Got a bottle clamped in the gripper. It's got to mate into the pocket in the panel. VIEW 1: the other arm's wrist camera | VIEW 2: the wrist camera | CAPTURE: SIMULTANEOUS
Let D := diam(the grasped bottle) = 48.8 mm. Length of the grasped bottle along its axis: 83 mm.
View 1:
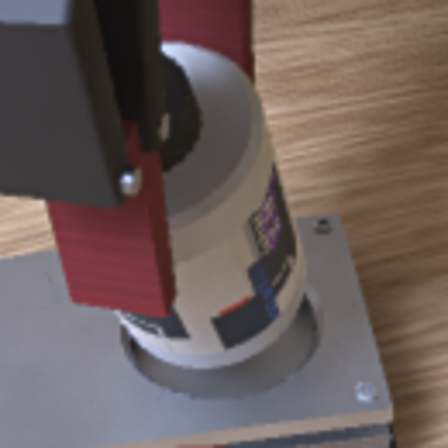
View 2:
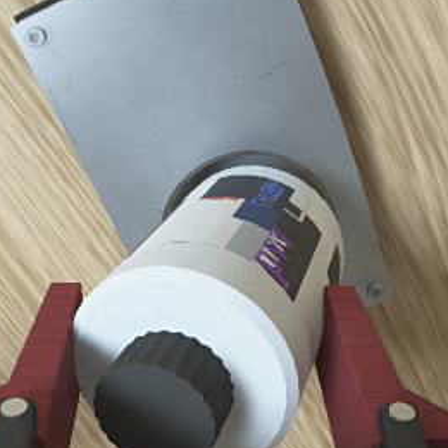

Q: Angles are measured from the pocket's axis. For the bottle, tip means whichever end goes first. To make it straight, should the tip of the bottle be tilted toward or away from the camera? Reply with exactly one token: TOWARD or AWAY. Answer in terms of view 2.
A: TOWARD

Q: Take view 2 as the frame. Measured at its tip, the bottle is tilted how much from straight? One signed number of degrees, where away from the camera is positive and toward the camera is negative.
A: +7.5°

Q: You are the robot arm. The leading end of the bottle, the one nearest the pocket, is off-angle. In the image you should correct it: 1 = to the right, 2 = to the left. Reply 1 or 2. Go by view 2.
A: 2

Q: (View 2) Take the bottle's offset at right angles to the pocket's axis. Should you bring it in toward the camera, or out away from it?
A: Out away from it

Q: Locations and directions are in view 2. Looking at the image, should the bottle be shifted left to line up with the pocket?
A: Yes
